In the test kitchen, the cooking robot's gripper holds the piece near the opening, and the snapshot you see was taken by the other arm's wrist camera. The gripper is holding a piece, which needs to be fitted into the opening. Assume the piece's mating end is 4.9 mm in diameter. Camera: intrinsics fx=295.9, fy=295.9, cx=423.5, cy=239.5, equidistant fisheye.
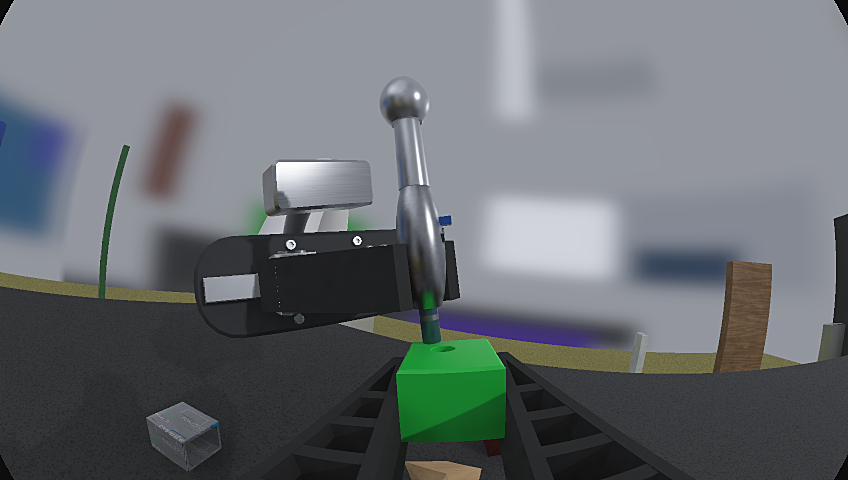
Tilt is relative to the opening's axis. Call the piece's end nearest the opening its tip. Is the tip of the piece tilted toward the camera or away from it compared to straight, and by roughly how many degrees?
Away from the camera, 3°
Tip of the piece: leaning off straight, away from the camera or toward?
Away
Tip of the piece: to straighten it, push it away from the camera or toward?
Toward
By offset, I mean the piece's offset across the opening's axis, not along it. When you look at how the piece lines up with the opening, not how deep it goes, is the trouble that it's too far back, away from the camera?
Yes
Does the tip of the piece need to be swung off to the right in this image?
No.
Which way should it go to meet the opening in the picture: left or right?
Right
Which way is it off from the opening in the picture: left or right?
Left
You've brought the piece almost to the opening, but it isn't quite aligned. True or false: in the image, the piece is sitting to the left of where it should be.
True
